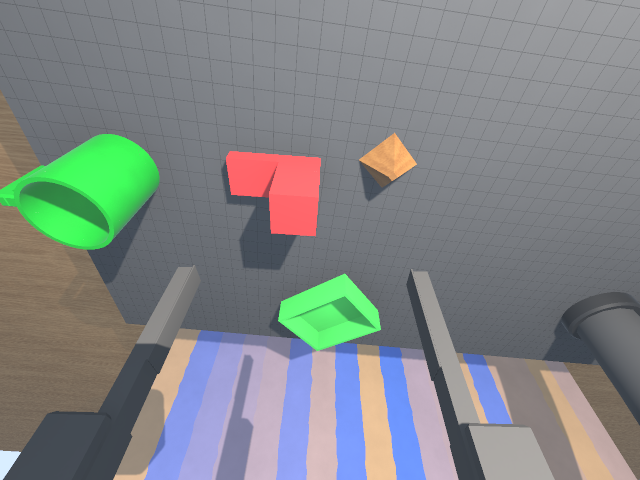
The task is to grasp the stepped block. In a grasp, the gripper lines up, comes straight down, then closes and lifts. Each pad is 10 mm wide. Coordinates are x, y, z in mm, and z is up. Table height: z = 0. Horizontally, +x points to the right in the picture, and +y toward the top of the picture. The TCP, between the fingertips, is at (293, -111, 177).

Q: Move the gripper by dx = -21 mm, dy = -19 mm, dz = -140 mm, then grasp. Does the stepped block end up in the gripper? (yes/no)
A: no
